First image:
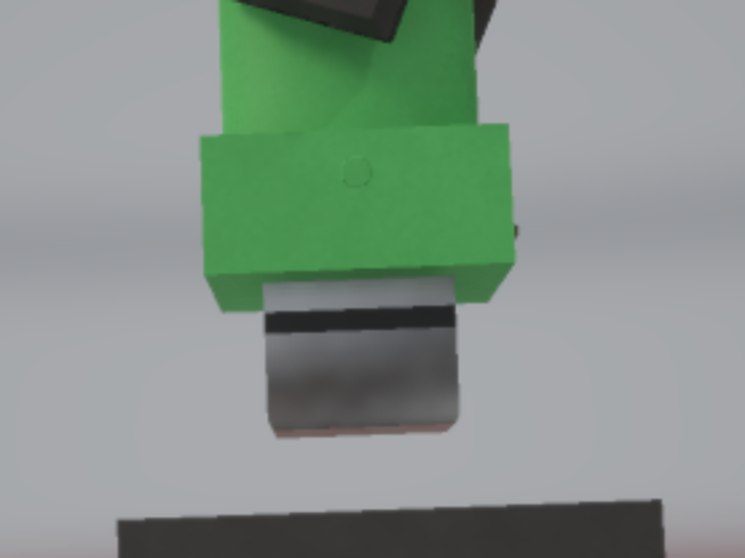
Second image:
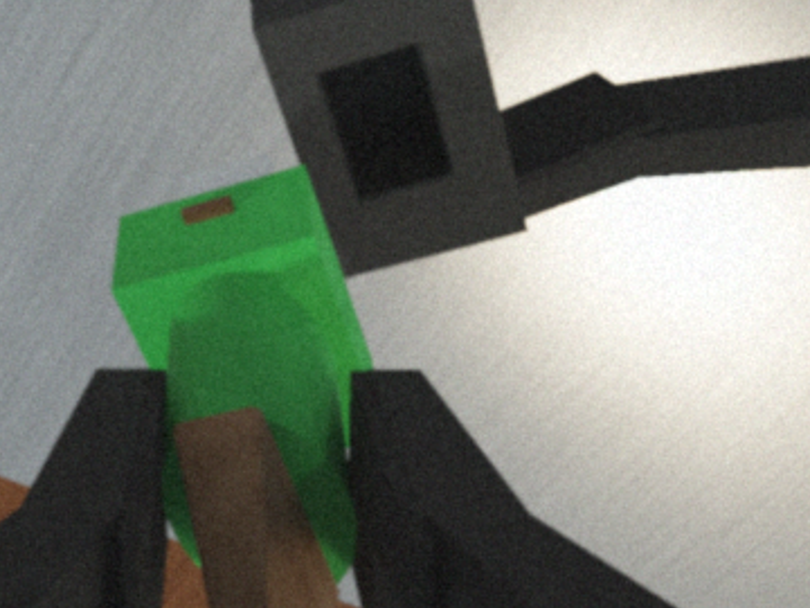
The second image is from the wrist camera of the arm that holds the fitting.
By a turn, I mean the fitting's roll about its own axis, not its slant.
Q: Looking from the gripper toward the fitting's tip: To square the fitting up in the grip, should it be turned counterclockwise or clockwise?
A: Clockwise

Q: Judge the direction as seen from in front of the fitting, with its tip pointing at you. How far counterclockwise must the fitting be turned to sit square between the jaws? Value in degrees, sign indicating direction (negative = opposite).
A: 18

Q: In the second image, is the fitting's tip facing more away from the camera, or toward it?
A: Away

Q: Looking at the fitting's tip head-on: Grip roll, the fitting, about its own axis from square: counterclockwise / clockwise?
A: Clockwise

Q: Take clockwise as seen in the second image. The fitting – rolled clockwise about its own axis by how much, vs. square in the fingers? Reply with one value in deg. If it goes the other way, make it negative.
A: -18
